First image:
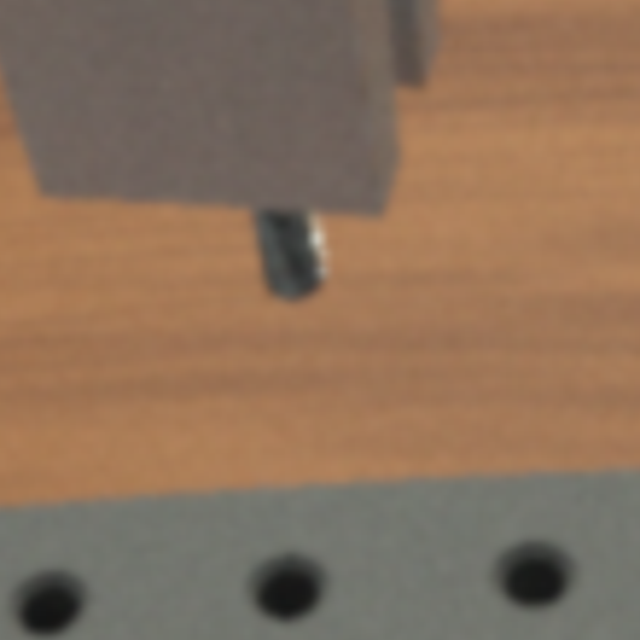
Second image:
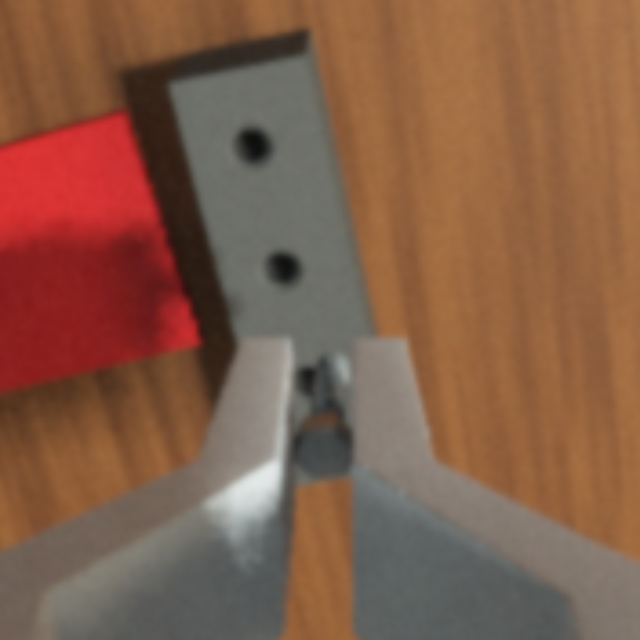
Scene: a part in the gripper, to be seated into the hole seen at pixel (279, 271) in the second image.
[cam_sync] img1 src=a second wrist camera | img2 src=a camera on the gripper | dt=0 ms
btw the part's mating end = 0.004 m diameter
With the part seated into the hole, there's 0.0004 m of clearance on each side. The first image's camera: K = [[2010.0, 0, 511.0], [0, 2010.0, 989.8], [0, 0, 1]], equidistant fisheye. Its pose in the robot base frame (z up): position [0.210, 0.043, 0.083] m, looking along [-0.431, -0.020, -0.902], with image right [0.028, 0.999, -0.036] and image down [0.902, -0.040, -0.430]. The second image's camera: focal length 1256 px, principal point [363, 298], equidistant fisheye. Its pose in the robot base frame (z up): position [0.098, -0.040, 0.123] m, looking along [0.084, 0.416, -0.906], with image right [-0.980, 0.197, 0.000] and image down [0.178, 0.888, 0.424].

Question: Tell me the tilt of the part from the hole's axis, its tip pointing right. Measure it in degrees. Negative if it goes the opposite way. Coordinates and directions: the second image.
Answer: 2
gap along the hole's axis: 24 mm
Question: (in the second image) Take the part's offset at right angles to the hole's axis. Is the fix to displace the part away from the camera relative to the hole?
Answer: No
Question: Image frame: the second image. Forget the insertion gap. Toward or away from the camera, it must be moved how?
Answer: Toward the camera
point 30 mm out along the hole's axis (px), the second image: [264, 378]
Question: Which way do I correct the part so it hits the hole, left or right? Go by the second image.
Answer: left
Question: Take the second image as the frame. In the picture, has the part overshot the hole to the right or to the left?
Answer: It has overshot to the right.
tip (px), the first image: [295, 281]
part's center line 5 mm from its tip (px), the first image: [285, 227]
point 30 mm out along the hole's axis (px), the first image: [224, 294]
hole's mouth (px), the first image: [286, 588]
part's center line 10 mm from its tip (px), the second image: [328, 408]
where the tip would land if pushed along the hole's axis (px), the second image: [336, 283]
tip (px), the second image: [332, 366]
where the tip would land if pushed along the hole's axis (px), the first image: [334, 509]
